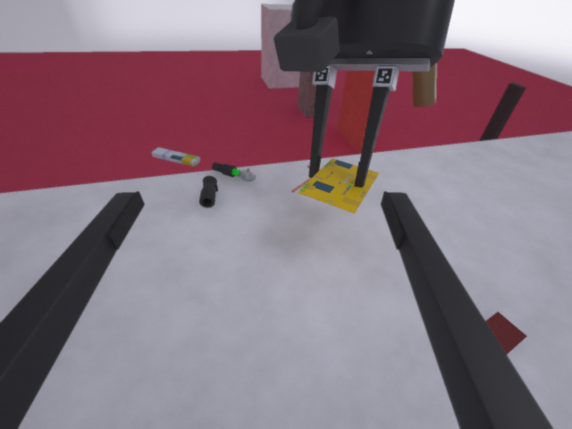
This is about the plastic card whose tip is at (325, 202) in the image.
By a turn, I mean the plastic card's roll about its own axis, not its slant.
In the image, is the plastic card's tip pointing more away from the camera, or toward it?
toward
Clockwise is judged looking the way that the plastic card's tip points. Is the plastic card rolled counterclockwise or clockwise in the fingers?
counterclockwise
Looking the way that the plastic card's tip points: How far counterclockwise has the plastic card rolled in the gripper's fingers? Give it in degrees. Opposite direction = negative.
+9
